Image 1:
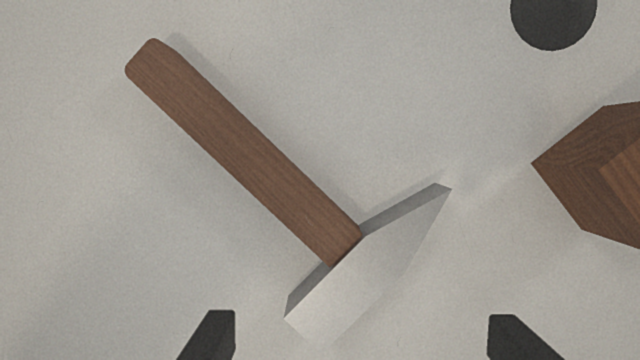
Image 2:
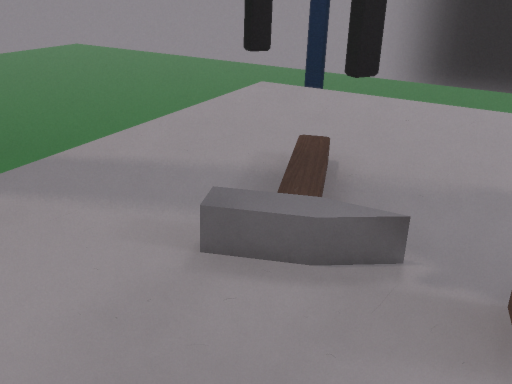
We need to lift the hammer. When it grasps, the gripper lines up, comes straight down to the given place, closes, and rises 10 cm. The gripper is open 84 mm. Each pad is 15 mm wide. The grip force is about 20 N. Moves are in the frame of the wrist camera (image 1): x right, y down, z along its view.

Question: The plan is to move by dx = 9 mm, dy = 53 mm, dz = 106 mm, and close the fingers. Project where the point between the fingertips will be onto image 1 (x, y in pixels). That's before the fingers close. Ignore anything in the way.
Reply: [355, 344]

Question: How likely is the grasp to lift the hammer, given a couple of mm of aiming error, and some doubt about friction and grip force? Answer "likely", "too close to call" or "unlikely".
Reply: unlikely
